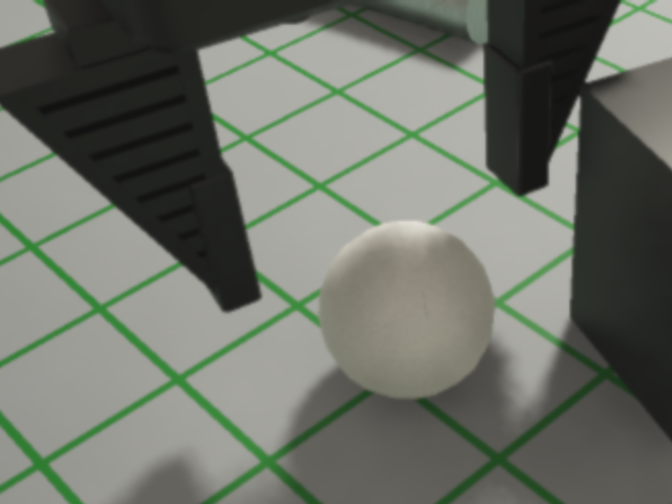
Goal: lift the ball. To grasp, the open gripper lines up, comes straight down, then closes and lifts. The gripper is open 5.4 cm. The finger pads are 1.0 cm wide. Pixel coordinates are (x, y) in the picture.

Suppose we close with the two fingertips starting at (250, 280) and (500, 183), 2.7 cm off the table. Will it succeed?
No.
